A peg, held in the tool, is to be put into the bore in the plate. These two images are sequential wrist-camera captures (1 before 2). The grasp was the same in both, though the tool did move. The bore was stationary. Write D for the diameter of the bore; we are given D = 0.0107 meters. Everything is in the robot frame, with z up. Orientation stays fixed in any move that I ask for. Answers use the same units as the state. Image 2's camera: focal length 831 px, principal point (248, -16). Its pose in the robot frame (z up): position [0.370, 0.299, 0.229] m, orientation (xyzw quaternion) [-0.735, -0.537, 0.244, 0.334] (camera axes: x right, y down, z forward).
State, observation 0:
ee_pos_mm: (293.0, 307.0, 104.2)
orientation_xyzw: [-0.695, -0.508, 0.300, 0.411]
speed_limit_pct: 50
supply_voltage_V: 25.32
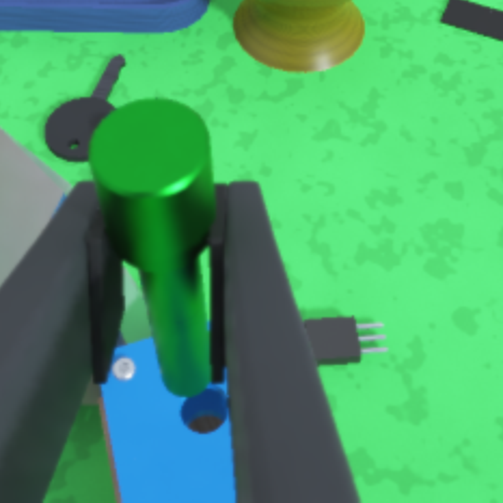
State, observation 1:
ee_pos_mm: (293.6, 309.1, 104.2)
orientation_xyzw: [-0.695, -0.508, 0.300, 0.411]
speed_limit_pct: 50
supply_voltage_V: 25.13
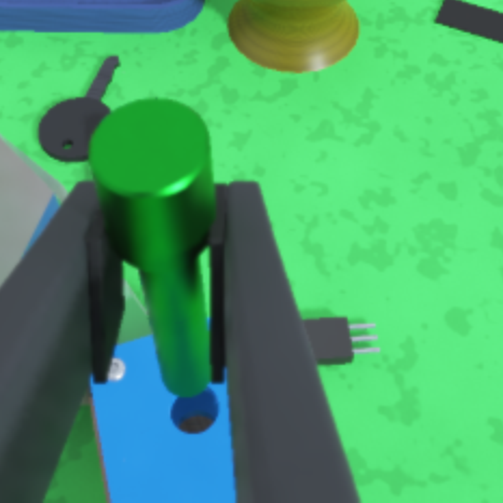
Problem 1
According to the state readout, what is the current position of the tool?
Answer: (293.6, 309.1, 104.2)

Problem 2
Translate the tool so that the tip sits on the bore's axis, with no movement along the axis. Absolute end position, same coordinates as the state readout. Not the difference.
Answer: (292.8, 309.9, 104.2)

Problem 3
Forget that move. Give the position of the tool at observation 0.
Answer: (293.0, 307.0, 104.2)
